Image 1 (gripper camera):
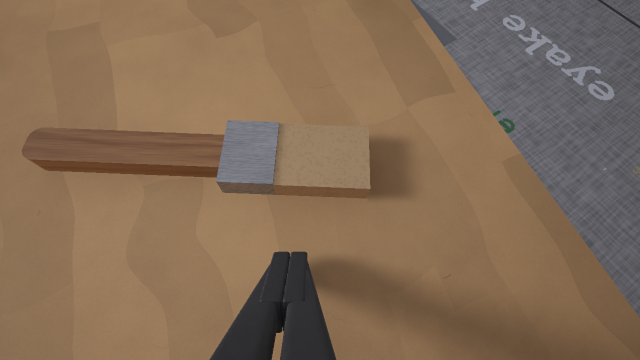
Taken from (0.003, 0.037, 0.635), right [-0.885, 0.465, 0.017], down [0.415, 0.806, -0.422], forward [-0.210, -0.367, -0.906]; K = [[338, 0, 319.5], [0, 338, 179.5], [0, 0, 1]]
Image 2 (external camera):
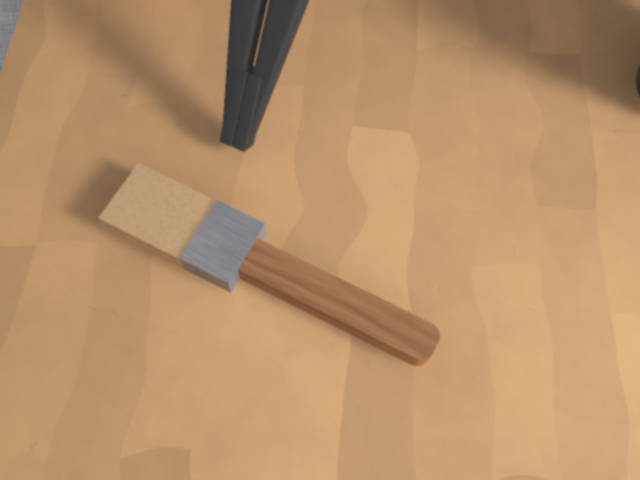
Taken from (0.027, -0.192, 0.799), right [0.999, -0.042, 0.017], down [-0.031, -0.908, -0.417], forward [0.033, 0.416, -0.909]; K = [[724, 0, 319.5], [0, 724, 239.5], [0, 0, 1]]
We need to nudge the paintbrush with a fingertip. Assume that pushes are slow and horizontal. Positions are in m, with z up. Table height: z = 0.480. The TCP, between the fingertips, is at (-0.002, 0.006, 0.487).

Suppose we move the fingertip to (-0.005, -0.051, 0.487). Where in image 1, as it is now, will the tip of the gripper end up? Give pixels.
(246, 158)

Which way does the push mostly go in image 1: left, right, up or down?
up

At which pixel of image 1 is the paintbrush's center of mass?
(222, 156)

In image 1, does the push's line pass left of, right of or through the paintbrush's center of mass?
Right of it

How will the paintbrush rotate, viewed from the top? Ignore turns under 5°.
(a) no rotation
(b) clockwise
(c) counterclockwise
c
